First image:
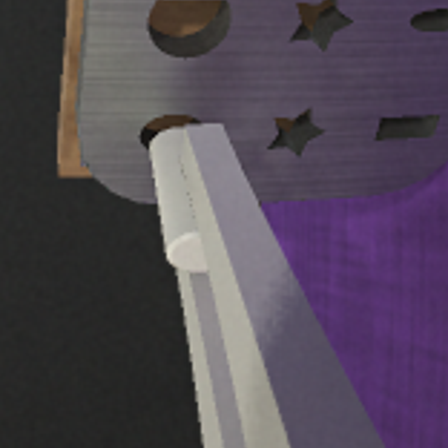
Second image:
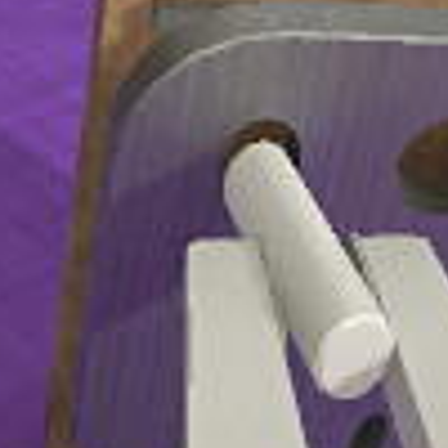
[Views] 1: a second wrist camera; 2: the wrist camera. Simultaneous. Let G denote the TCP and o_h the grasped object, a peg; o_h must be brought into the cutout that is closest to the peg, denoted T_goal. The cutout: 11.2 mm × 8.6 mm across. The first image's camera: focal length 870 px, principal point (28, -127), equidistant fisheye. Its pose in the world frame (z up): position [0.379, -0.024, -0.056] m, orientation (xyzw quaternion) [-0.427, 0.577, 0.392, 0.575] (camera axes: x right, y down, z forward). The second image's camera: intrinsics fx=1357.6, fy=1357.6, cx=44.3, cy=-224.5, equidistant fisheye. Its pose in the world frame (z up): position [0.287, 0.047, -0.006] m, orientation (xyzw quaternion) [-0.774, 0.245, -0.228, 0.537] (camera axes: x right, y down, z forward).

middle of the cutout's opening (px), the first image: (172, 135)
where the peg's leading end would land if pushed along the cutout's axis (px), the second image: (253, 169)
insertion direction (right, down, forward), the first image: [-0.02, -0.32, 0.95]
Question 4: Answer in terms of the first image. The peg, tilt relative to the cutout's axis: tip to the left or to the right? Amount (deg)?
right, 1°
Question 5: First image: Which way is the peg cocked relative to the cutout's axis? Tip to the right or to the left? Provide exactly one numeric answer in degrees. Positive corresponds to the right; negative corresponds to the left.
+1
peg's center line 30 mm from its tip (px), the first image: (201, 250)
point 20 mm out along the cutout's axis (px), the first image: (193, 212)
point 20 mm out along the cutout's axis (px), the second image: (292, 283)
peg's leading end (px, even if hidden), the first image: (178, 144)
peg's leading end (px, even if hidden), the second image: (255, 179)
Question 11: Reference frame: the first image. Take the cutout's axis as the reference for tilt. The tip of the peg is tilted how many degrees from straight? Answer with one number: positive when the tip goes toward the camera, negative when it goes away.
-8°
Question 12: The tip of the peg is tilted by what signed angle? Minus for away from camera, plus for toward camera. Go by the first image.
-8°
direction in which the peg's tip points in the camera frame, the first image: [0.05, -0.20, 0.98]
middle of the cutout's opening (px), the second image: (260, 163)
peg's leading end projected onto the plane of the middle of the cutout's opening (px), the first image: (177, 138)
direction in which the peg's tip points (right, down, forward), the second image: [-0.15, -0.26, 0.95]
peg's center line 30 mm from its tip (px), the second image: (352, 355)
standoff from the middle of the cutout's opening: 1.8 mm
